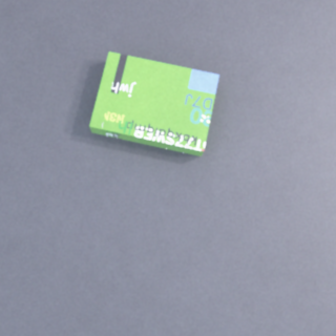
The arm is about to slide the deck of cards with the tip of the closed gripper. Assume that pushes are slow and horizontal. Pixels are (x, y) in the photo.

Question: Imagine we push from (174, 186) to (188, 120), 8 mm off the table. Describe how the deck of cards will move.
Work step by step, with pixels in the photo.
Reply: In the photo, it goes mostly up.
The center of mass is at (154, 103).
The push's line passes right of the center of mass.
Pushing up, right of the center of mass, turns it counterclockwise.
Answer: It slides, and turns counterclockwise by about 30° (seen from above).
